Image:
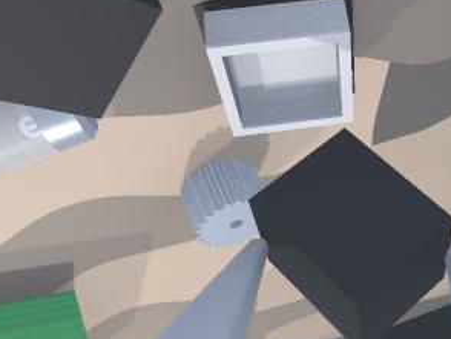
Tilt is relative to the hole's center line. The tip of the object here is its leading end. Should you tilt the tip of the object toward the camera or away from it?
toward

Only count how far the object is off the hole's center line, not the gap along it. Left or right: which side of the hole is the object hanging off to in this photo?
right

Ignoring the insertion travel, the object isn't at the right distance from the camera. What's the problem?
It's too close to the camera.

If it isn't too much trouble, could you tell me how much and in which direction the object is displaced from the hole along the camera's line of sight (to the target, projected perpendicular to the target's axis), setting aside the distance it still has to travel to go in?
2.3 mm toward the camera

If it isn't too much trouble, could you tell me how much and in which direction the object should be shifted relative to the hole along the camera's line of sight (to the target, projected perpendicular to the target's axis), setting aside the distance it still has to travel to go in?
2.3 mm away from the camera

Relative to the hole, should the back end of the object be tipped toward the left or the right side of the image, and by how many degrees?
Toward the left side, 35 degrees

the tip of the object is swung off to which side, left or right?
left
